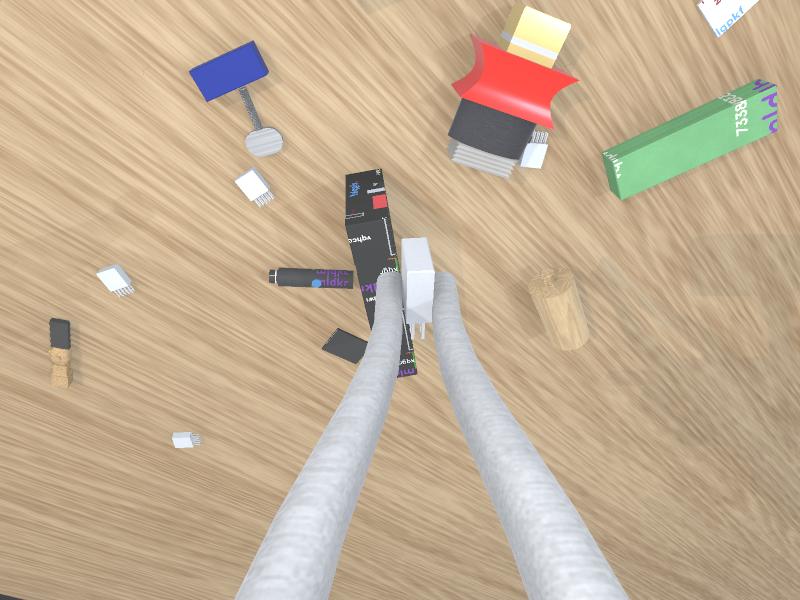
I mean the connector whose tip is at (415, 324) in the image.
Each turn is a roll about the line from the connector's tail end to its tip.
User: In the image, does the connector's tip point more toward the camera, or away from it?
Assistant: away
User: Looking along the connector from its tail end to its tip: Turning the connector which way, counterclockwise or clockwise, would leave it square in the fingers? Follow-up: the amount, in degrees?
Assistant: 5° clockwise
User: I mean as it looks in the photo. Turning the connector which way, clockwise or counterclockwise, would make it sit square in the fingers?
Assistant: clockwise
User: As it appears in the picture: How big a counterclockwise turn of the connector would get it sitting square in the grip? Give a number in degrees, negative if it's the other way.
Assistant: -5
